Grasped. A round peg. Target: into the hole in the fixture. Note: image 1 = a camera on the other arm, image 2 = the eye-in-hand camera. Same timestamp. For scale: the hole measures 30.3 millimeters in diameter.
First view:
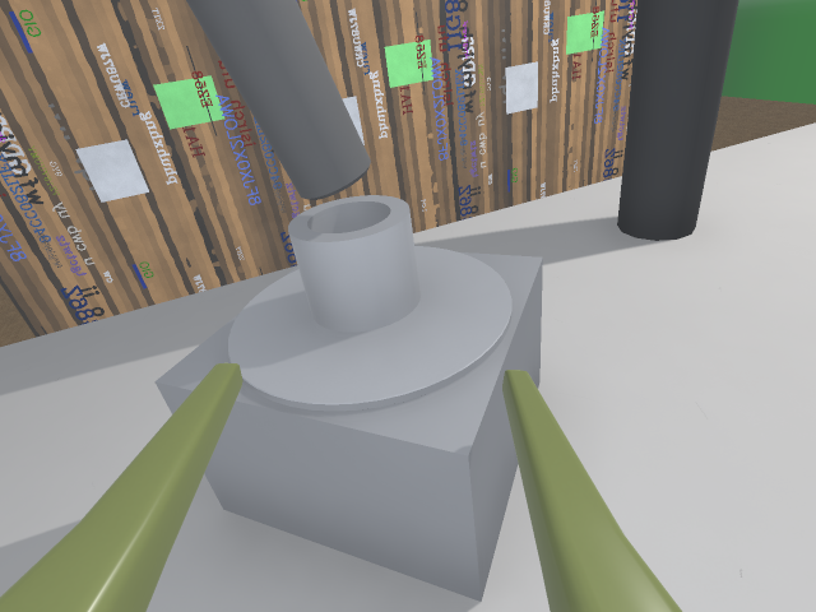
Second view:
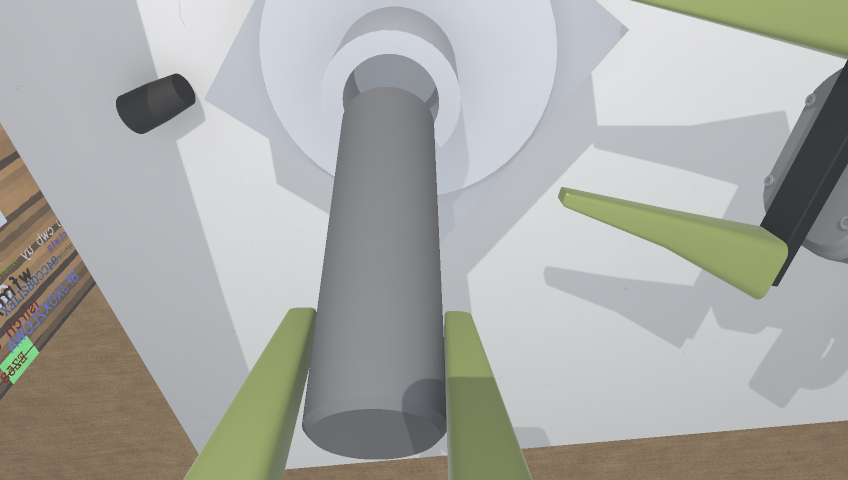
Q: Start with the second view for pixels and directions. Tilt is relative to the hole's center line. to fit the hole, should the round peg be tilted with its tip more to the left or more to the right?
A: right
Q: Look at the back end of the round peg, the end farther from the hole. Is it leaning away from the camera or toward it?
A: Away
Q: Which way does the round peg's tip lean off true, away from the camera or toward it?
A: Toward
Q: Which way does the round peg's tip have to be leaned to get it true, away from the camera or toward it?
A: Away
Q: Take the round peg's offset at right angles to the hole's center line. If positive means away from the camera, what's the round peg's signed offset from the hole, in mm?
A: +2 mm
